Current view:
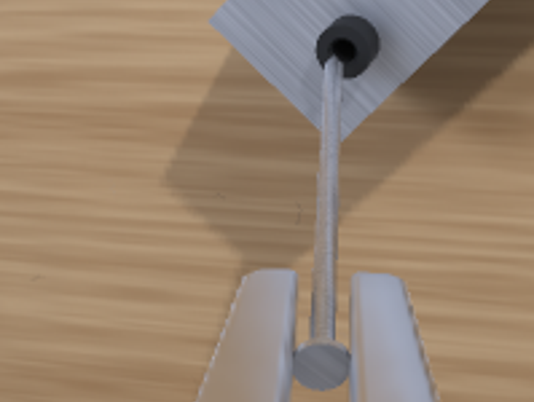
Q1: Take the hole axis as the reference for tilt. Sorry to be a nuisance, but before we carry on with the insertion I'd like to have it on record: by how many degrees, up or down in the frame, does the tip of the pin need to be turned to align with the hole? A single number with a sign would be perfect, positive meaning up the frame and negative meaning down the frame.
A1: -5°
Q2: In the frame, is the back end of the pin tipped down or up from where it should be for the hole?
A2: down
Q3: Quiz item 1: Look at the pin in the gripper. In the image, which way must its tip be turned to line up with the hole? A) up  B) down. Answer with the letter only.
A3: B
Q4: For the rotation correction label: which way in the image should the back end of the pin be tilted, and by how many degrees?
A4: Left, 16°
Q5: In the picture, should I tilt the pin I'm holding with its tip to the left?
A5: No
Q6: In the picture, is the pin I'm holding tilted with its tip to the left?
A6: Yes
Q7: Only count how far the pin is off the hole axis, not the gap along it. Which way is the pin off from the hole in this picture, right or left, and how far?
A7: Left, 1.3 mm
